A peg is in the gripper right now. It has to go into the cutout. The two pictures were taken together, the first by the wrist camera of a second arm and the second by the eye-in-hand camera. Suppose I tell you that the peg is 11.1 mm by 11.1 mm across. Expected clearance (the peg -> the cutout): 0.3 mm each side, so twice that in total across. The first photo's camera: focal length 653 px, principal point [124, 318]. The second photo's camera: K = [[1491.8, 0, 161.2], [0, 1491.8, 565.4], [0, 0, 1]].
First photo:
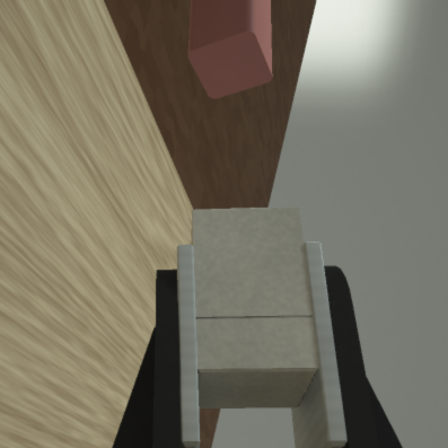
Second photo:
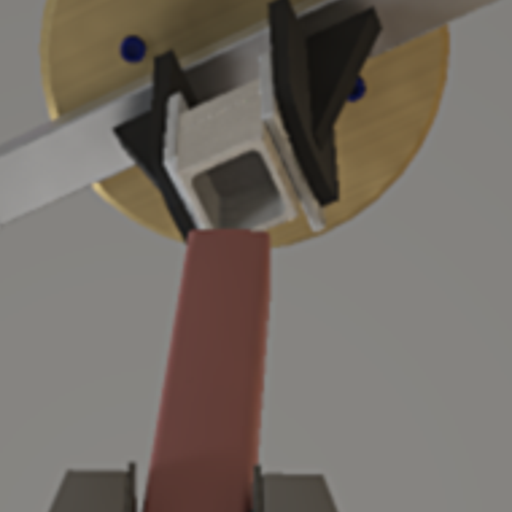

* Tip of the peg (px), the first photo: [230, 67]
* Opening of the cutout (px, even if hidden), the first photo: [240, 235]
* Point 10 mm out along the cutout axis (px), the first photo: [236, 180]
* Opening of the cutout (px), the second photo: [238, 195]
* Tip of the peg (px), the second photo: [229, 267]
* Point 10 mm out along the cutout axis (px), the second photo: [238, 223]
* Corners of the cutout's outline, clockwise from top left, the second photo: [187, 177], [258, 146], [289, 212], [219, 242]
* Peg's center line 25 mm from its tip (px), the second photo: [217, 365]
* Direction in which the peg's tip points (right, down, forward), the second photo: [0.09, -0.64, 0.76]
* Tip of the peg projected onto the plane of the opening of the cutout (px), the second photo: [229, 175]
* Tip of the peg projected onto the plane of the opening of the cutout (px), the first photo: [242, 222]

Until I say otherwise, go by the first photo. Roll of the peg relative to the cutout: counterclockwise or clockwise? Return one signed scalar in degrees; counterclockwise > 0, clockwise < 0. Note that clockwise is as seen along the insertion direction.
-24

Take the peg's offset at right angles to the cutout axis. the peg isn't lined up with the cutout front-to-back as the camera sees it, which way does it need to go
back, away from the camera

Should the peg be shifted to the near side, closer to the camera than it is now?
No

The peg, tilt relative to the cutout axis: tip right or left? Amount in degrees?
4 degrees left

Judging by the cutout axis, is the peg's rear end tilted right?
Yes

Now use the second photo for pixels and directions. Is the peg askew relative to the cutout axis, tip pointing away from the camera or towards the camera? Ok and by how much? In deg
2 degrees towards
